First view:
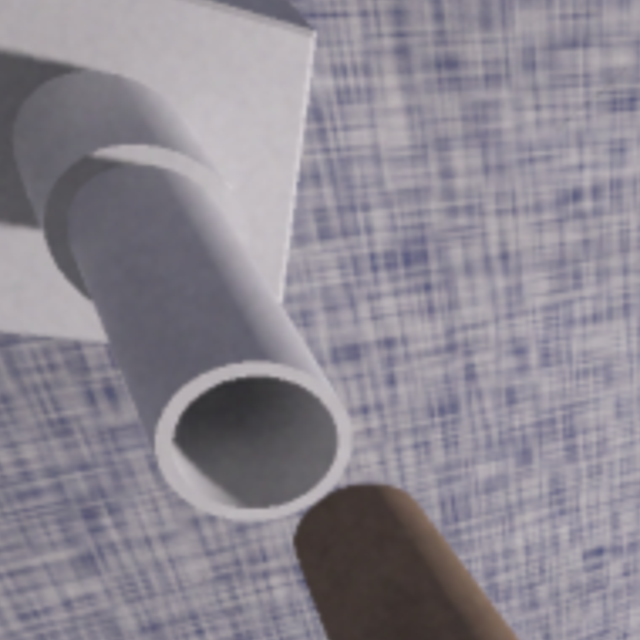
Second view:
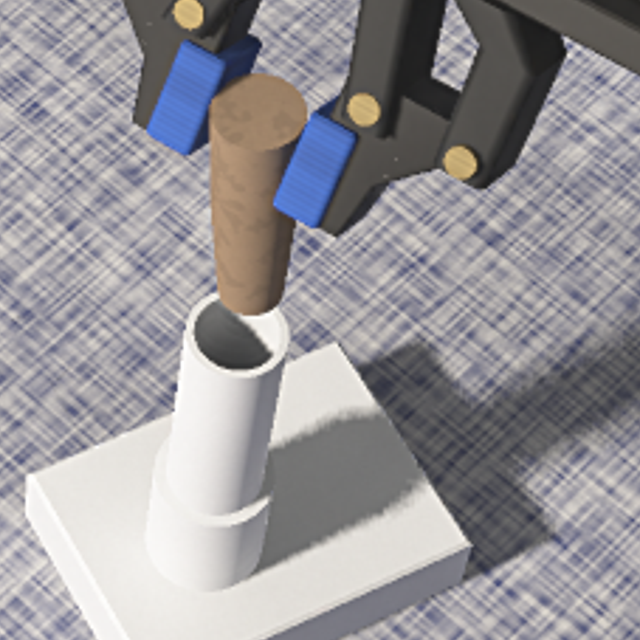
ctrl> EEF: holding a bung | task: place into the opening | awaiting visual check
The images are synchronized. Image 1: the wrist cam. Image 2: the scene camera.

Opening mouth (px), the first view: (258, 445)
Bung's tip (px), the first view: (361, 534)
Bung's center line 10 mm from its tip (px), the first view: (406, 617)
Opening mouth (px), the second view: (237, 333)
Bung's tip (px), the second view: (250, 288)
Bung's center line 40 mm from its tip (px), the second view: (257, 127)
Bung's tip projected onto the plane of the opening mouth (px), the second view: (239, 359)
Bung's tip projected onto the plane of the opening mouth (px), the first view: (288, 405)

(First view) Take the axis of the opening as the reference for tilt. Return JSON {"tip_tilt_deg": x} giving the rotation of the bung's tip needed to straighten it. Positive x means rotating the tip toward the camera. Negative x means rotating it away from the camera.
{"tip_tilt_deg": -4.2}

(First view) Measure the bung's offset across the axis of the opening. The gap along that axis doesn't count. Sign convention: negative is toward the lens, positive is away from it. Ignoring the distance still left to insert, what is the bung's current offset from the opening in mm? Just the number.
-3

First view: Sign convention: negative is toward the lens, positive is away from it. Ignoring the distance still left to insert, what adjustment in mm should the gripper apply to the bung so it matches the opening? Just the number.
3

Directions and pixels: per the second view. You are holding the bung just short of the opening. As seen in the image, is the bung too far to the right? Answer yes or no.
Yes

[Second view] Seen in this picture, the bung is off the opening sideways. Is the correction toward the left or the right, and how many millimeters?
Toward the left, 1 mm
